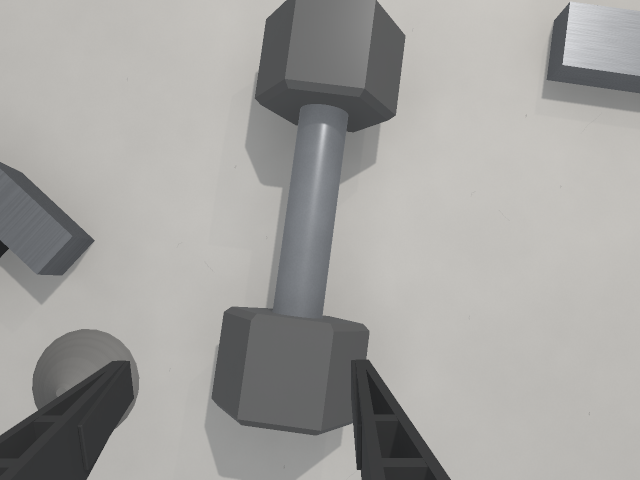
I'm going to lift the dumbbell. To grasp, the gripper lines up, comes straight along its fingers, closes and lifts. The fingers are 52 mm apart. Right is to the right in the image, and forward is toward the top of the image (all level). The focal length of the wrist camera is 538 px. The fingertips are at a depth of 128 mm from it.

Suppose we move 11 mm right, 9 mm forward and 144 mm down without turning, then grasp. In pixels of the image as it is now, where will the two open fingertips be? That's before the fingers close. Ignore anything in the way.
[258, 311] and [361, 311]

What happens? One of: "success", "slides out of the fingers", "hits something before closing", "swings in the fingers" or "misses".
hits something before closing

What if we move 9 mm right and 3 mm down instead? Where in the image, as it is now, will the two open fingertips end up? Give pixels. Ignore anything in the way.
[173, 377] and [386, 376]

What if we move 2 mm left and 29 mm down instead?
[160, 362] and [338, 361]

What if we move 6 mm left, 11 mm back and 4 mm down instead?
[112, 421] and [325, 420]

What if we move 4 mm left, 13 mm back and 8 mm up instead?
[100, 444] and [335, 444]

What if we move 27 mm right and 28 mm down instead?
[261, 362] and [441, 362]

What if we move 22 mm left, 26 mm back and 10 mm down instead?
[58, 478] and [263, 478]

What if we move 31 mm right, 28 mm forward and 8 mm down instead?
[265, 263] and [469, 261]

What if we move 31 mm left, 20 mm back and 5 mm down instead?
[12, 460] and [224, 460]
